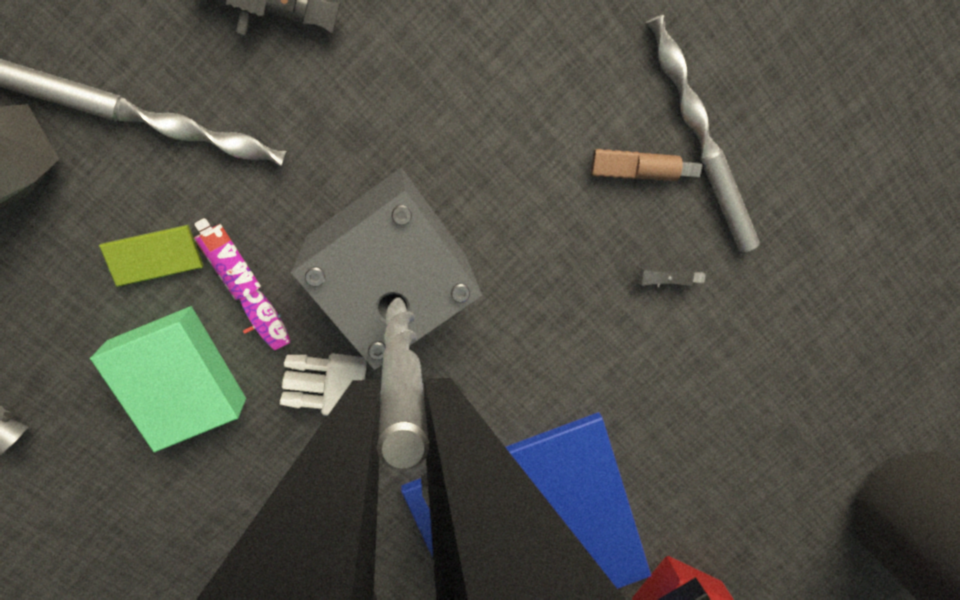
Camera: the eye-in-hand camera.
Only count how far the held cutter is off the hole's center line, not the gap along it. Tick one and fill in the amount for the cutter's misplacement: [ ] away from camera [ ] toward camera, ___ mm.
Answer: Toward camera, 3.1 mm

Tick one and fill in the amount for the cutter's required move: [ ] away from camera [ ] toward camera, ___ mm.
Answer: Away from camera, 3.1 mm

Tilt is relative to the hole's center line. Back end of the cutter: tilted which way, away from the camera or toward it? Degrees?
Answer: Toward the camera, 8°

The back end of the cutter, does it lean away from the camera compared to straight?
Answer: No

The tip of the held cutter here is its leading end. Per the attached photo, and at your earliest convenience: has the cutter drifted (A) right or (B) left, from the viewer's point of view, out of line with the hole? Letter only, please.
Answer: A
